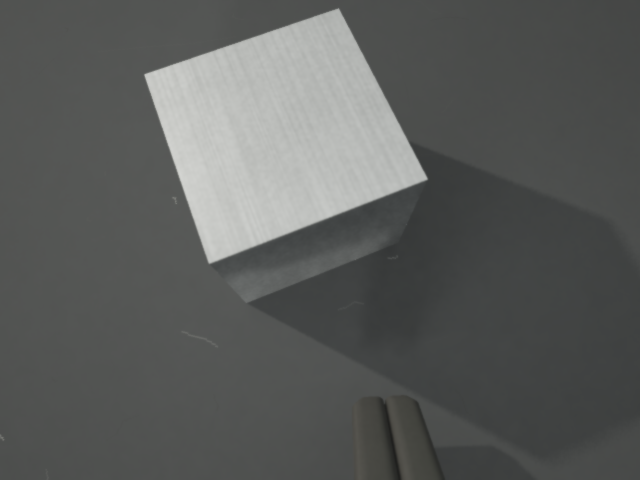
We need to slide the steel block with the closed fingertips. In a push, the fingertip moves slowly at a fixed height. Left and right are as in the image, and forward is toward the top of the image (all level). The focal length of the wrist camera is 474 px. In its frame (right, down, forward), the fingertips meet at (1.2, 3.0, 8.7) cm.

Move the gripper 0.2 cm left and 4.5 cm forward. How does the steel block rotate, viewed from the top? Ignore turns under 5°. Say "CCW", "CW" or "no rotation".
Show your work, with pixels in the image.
The push goes from (384, 405) to (367, 181).
In the image, it goes mostly up.
The center of mass is at (288, 169). Projected to the push's height, it's at (291, 186).
The push's line passes right of the center of mass.
Pushing up, right of the center of mass, turns it counterclockwise.
Answer: CCW

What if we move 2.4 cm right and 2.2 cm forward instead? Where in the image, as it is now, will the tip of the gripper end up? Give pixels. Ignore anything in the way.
(501, 285)

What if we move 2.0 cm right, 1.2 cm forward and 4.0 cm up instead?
(601, 303)
